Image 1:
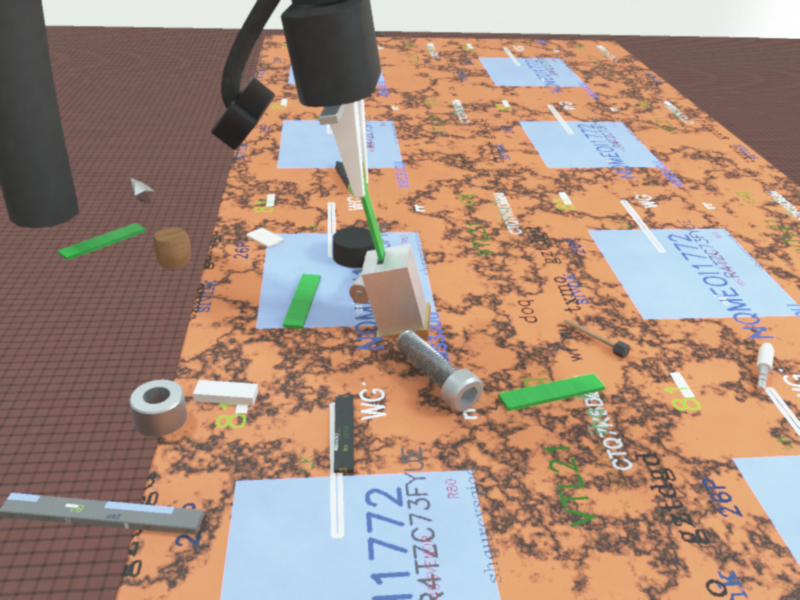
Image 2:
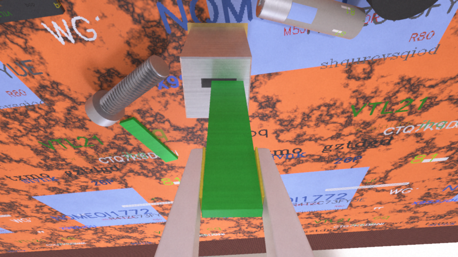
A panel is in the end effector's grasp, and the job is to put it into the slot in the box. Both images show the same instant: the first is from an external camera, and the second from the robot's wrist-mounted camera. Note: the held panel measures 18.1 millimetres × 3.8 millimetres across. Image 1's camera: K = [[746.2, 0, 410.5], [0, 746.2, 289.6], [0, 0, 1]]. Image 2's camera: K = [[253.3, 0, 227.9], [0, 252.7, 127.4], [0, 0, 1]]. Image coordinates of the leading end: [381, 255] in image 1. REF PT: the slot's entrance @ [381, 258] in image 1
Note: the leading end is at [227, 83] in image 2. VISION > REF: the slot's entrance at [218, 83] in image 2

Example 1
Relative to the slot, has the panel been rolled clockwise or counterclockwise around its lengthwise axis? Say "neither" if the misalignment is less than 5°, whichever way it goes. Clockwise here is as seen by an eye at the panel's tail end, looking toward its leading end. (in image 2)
neither
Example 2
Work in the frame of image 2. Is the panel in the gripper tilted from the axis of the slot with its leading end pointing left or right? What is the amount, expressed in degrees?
0°
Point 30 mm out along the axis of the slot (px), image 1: [372, 227]
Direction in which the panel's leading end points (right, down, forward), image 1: [0.23, 0.83, 0.50]
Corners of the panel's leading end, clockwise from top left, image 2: [211, 80], [243, 80], [243, 86], [211, 86]
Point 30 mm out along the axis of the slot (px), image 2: [218, 110]
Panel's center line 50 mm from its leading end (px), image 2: [229, 137]
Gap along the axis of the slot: 0.1 mm
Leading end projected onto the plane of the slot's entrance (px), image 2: [227, 83]
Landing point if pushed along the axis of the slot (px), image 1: [382, 255]
